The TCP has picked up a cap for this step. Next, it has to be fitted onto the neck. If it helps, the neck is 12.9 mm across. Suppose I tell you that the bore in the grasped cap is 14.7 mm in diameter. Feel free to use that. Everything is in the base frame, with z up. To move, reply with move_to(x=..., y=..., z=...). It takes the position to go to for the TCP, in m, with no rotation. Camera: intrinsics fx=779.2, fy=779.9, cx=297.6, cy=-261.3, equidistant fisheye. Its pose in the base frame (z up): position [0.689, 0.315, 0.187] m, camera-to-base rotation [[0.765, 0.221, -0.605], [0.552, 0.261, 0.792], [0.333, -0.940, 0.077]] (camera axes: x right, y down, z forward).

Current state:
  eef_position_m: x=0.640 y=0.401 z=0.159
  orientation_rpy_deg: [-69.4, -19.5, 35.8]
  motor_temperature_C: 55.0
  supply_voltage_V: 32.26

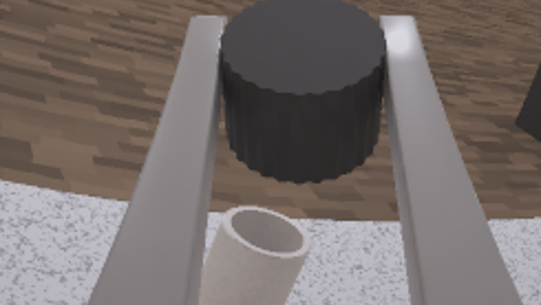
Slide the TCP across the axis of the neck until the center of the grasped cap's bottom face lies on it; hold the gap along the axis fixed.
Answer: move_to(x=0.640, y=0.403, z=0.159)

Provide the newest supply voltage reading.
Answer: 32.26 V
